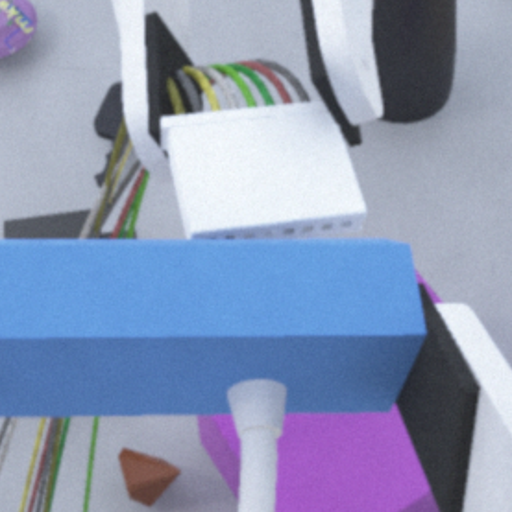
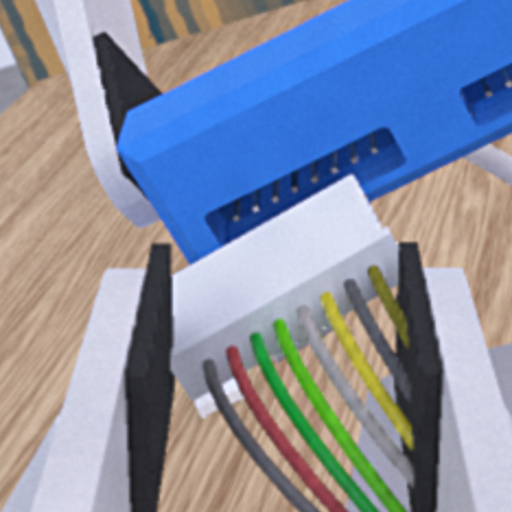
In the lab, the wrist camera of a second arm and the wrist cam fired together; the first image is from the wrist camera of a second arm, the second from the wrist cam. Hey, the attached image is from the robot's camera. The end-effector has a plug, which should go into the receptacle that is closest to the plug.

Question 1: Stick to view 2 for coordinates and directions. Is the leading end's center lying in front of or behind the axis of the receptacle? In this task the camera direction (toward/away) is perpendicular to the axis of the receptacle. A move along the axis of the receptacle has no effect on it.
behind

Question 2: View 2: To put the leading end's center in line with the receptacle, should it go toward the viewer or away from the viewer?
toward

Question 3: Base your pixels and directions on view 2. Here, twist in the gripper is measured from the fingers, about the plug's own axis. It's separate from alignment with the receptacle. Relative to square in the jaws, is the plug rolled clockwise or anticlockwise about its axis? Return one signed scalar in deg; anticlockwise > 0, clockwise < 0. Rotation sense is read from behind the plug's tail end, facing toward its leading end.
29

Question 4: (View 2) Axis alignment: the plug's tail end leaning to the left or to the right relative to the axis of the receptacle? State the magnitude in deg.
7° right

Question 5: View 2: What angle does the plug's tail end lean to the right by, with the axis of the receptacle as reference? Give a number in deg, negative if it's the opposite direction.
7

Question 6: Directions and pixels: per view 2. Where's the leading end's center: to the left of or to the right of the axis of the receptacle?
left

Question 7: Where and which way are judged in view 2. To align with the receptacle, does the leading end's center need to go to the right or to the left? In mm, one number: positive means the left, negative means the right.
-5

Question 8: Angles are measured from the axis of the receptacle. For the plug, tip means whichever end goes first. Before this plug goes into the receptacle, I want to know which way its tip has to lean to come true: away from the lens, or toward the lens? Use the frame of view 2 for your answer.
Toward the lens

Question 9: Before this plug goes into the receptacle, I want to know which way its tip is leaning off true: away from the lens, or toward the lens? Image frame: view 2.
Away from the lens
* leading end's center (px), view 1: (278, 232)
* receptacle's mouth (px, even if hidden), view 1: (248, 291)
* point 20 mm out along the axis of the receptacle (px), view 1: (239, 179)
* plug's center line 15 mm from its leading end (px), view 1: (257, 153)
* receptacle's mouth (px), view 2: (304, 189)
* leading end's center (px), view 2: (269, 243)
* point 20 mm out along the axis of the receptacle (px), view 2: (307, 259)
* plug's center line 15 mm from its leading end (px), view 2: (283, 292)
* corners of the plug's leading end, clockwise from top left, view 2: (165, 278), (352, 173), (372, 207), (187, 312)
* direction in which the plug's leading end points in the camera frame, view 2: [-0.17, -0.25, 0.95]
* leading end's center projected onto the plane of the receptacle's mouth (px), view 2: (270, 208)
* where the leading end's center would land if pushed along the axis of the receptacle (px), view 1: (285, 291)

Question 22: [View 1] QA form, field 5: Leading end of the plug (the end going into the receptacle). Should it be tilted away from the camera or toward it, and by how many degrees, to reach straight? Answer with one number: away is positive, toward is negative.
-2°

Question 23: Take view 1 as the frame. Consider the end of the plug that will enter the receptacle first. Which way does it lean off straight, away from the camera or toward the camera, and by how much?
Away from the camera, 2°
